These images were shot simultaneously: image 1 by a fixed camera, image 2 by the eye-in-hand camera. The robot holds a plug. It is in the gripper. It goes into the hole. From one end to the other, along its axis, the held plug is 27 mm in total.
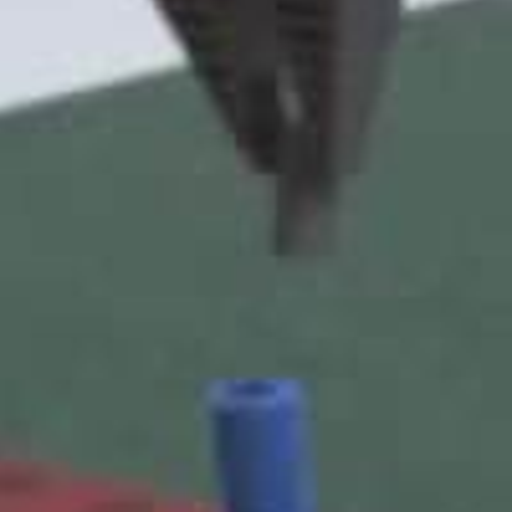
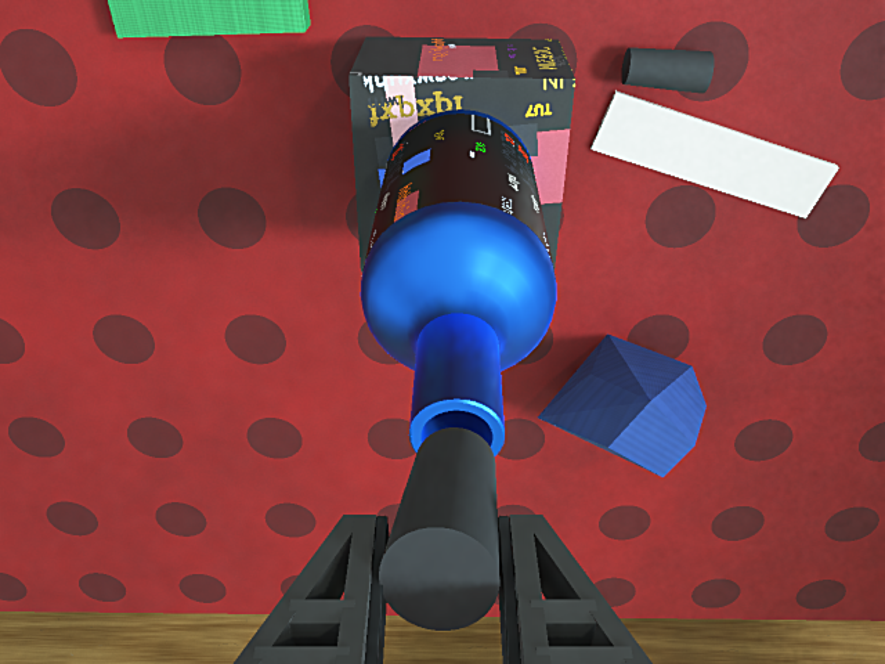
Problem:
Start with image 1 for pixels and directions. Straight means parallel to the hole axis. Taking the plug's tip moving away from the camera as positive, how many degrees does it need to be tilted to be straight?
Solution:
14°
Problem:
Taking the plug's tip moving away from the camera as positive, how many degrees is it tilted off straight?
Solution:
-14°
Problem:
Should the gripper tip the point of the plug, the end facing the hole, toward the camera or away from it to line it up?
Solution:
Away from it
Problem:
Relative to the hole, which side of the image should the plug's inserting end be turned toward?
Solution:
Right
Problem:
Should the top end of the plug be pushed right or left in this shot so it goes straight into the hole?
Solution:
Left.
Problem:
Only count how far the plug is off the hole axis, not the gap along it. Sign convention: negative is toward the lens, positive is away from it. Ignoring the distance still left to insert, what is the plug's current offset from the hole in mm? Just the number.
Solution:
10.6
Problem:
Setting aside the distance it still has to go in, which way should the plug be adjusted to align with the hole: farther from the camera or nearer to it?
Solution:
Nearer
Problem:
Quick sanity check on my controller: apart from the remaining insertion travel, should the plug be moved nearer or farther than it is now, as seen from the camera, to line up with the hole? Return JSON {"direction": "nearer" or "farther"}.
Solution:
{"direction": "nearer"}
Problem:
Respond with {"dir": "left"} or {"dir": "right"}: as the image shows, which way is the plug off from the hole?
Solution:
{"dir": "right"}
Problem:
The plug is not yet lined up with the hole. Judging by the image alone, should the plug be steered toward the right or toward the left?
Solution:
Toward the left
